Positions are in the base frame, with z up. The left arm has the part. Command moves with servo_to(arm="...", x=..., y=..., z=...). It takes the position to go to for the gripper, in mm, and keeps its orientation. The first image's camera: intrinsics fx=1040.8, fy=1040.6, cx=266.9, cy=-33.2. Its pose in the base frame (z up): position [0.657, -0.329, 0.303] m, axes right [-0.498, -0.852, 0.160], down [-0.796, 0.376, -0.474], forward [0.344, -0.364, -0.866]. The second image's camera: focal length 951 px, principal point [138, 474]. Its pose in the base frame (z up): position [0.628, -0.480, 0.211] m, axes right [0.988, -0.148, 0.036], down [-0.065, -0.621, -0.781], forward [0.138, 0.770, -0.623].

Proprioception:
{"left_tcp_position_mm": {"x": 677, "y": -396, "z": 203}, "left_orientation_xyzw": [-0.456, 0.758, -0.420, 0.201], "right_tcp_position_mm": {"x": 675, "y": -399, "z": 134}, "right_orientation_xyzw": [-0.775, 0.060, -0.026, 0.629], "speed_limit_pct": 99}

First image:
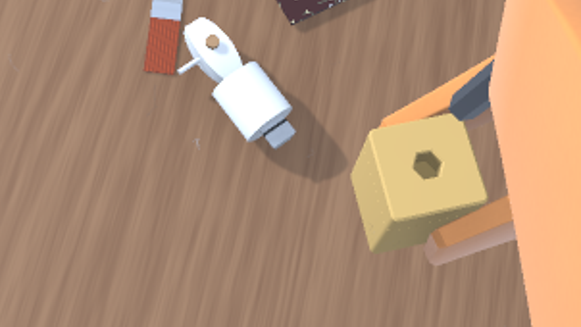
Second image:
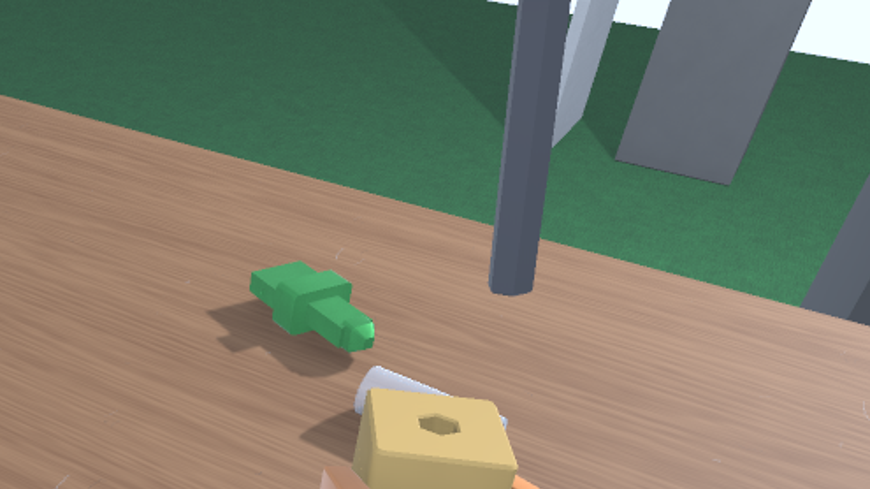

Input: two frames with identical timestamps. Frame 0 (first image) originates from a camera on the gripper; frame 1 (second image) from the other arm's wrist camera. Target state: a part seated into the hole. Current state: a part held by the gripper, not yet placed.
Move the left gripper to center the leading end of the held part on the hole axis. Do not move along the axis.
servo_to(arm="left", x=675, y=-393, z=203)

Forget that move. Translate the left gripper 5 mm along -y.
servo_to(arm="left", x=677, y=-401, z=203)
